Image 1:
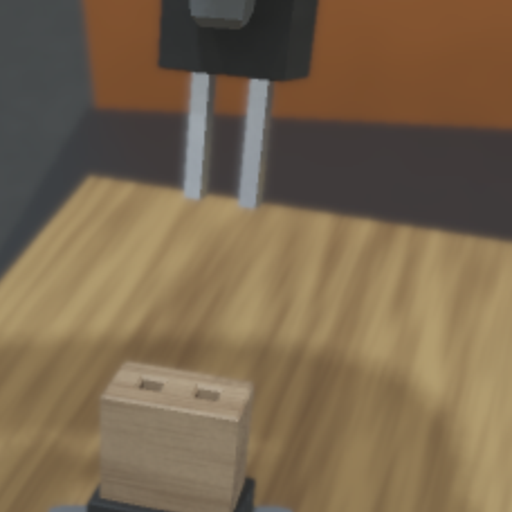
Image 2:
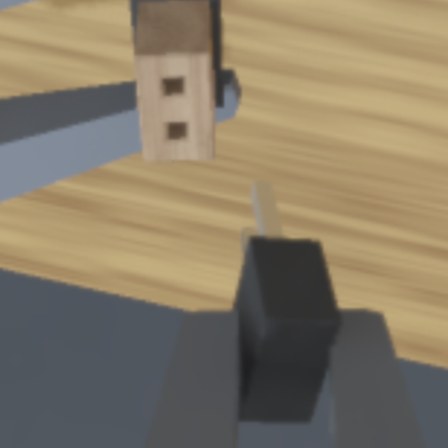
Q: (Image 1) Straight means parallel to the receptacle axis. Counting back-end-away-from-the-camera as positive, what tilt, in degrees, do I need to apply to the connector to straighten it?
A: -5 degrees
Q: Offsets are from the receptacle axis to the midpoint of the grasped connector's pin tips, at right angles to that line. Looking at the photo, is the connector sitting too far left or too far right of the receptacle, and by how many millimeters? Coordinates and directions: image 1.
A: Too far right, 4 mm
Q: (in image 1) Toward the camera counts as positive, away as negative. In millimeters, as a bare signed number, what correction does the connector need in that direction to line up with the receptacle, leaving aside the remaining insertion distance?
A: 11
